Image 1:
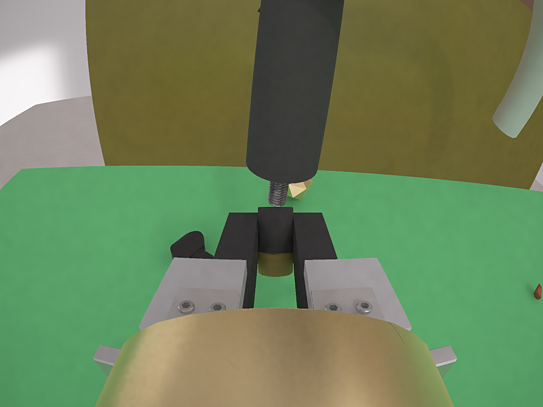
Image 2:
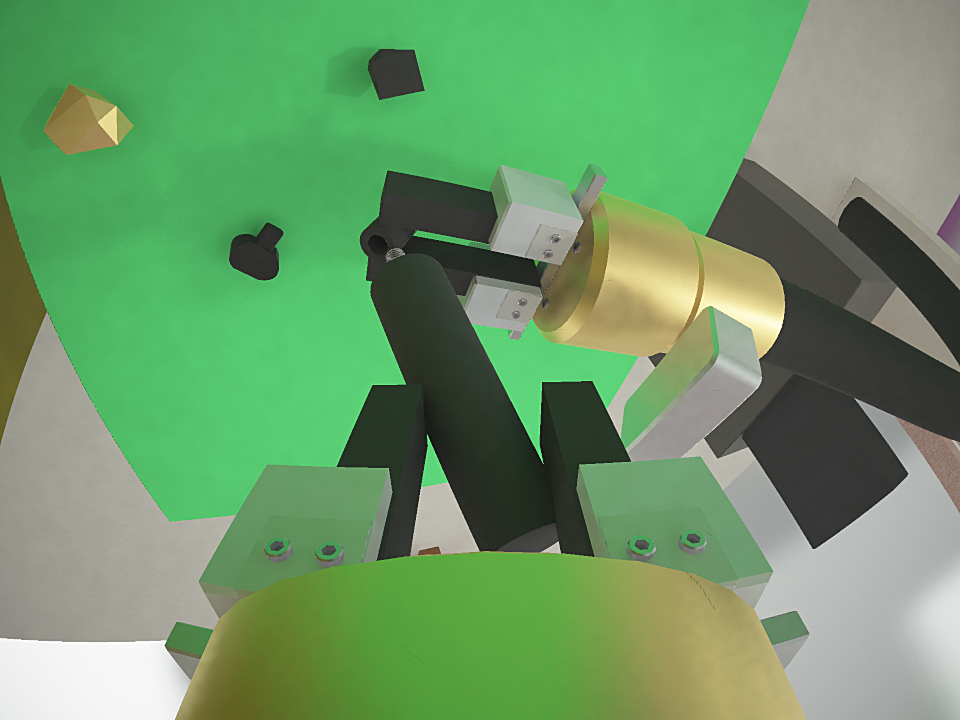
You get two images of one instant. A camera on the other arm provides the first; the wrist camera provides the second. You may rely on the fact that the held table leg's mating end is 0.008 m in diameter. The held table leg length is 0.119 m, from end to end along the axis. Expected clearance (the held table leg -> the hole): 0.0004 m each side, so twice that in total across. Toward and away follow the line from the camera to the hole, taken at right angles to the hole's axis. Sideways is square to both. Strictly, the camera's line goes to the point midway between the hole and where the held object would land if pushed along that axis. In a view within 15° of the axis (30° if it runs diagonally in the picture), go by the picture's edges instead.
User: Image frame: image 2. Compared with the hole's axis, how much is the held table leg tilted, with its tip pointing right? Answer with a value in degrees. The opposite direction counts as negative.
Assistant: -33

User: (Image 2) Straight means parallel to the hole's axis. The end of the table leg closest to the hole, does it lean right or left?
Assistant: It leans left.

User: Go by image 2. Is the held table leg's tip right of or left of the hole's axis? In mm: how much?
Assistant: 8.0 mm right

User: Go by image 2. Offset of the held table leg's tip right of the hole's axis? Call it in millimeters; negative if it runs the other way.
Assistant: 8.0

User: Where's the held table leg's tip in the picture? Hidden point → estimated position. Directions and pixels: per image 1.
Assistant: (276, 201)

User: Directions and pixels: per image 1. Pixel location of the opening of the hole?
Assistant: (275, 206)

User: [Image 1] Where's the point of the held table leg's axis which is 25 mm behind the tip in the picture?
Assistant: (283, 149)

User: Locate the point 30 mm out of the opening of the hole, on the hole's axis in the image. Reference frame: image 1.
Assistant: (275, 142)

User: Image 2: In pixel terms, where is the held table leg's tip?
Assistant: (394, 256)

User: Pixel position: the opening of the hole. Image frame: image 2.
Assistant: (377, 245)

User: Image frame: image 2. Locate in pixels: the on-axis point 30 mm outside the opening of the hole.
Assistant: (338, 287)

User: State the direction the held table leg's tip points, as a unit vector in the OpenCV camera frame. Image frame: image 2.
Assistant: [-0.38, -0.71, 0.60]

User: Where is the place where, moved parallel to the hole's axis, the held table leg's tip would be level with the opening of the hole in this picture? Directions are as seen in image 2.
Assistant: (397, 253)

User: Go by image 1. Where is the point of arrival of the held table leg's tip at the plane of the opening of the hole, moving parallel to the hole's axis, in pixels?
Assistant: (276, 207)
